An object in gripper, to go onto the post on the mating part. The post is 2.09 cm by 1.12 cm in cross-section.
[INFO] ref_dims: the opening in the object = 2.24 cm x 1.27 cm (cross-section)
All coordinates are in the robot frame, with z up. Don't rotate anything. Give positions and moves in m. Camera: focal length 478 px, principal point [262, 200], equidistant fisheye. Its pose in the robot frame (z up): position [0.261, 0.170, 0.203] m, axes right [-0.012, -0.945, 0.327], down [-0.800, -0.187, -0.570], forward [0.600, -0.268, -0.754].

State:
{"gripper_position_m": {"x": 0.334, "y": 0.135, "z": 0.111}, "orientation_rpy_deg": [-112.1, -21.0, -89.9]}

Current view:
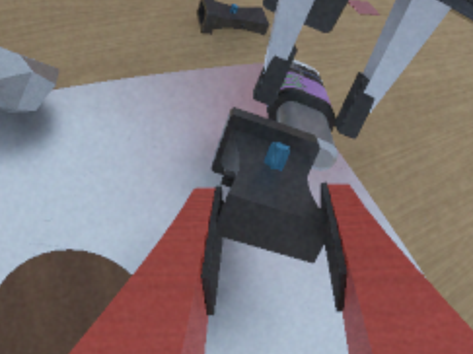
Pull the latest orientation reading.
[-112.1, -21.0, -89.9]
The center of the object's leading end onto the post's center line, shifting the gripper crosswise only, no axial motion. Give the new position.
{"x": 0.332, "y": 0.120, "z": 0.113}
